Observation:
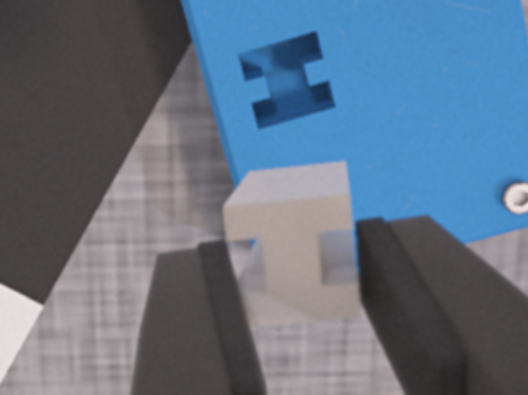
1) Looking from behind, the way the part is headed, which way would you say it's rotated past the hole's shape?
Clockwise.
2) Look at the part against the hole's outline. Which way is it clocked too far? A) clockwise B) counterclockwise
A
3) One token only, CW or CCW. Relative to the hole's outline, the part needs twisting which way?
CCW
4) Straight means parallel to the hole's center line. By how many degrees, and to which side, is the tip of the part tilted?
8.1° to the right
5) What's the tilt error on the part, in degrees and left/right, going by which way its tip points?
8.1° right
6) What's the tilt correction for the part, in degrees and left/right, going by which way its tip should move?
8.1° left
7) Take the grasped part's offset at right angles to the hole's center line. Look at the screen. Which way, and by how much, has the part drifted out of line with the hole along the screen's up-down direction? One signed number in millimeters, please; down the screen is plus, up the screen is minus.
+5 mm
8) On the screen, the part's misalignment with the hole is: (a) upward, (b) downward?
(b) downward
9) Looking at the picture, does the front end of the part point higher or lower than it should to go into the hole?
lower
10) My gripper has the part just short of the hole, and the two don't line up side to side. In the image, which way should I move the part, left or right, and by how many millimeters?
Right, 3 mm
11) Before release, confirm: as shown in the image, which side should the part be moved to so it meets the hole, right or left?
Right
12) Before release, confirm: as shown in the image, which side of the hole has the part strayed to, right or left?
Left
